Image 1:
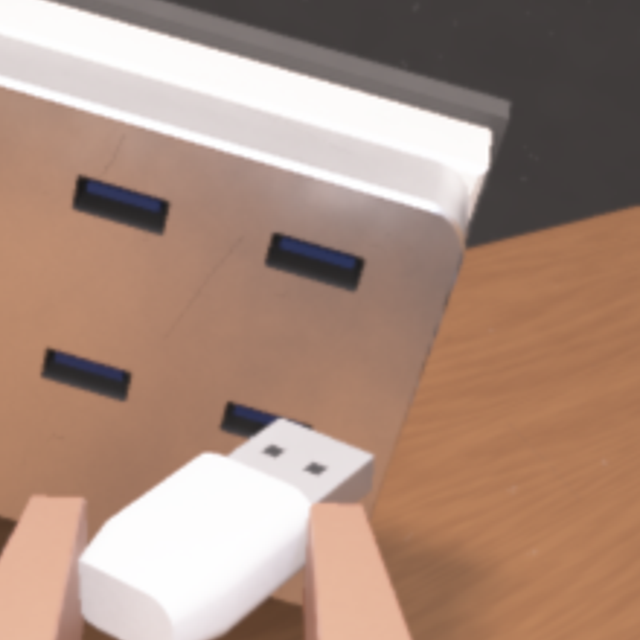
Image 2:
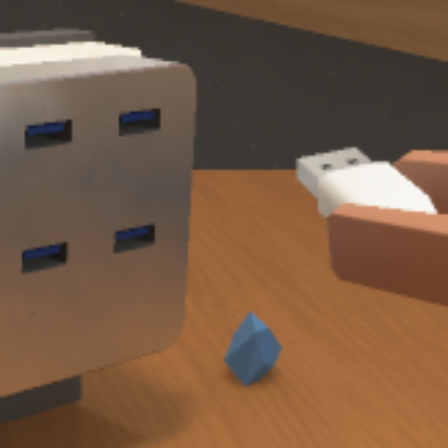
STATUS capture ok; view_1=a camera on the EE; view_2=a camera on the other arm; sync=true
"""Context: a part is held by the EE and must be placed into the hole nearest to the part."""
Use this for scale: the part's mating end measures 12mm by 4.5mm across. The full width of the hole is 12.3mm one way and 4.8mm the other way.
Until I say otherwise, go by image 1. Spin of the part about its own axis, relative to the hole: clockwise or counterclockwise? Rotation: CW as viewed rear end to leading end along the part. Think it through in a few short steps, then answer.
Across its leading end, its midline runs from [280, 434] to [374, 472]
Matched to the hole, that would run from [281, 424] to [372, 482]
So it's rolled about 12° counterclockwise
=> counterclockwise
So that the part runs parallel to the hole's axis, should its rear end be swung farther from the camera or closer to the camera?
closer
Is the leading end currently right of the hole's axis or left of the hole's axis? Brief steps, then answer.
Leading end at [326, 453], hole at [314, 262]
Gap along the axis ≈ 42.3 mm
Pushed straight in, it lands at [364, 292]
Its miss has a component of 56.4 px right
Scale that way ≈ 7.87 px/mm
Offset = 56.4 / 7.87 = 7.2 mm
=> right
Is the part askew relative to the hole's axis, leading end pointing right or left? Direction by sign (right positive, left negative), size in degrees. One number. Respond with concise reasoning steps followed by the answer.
Leading end at [326, 453]
30 mm back along its center line: [137, 598]
If it were straight, that would be at [287, 618]
The difference has a component of 150.9 px left
At about 11.1 px/mm, that's 150.9 / 11.1 = 13.6 mm
Its rear end leans asin(13.6 / 30) = 27° that way, so its leading end points right
=> 27
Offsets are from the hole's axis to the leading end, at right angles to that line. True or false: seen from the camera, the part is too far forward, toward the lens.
False
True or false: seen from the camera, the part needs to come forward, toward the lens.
True
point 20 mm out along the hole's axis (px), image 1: [293, 327]
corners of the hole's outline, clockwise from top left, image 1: [272, 231], [366, 258], [356, 293], [263, 265]
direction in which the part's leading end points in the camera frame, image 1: [0.63, -0.50, 0.59]
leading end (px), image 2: [326, 163]
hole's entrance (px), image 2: [140, 122]
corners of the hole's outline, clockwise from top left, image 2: [119, 113], [160, 107], [159, 130], [118, 136]
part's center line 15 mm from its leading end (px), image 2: [362, 195]
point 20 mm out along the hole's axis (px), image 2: [212, 137]
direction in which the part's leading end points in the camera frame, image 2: [-0.23, -0.37, 0.90]
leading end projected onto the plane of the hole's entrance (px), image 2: [163, 128]
